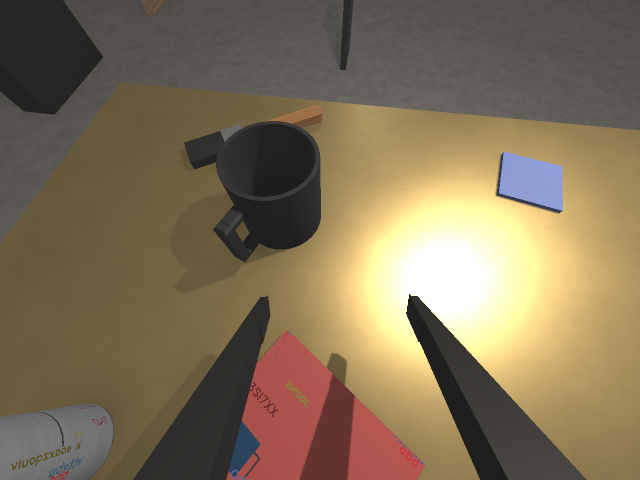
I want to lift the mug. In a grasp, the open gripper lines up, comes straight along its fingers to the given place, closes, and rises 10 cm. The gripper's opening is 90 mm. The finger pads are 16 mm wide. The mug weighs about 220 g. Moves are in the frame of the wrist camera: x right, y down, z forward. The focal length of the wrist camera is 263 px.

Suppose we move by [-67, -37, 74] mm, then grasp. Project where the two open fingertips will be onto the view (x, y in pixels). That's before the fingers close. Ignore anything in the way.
[212, 246] and [308, 245]

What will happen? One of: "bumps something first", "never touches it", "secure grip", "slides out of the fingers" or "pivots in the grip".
secure grip

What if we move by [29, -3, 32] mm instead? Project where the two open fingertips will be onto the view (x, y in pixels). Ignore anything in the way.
[314, 290] and [431, 289]

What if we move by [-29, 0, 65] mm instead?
[251, 287] and [351, 286]

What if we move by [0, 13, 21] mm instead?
[274, 316] and [397, 315]

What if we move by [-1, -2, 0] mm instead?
[267, 301] and [405, 300]

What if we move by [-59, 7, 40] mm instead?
[205, 301] and [317, 300]

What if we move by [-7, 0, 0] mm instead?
[257, 305] and [395, 304]

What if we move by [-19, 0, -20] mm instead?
[230, 313] and [386, 312]
